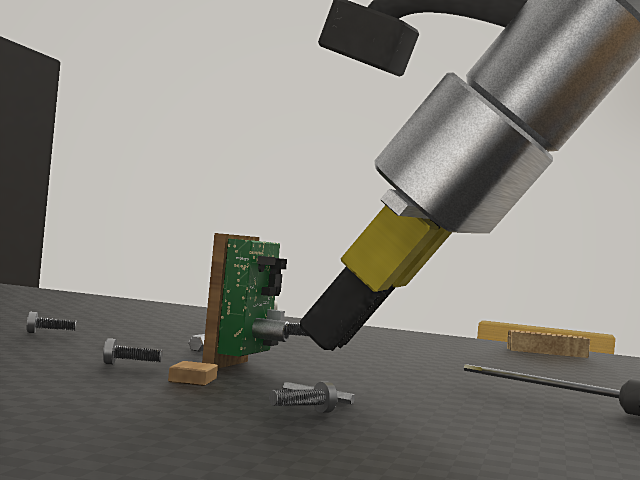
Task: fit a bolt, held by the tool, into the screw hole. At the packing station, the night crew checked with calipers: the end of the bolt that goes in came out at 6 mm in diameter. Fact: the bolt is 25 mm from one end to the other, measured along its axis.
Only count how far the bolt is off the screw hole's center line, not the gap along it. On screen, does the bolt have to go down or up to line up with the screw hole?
Down
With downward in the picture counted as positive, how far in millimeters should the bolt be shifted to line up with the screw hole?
+2 mm
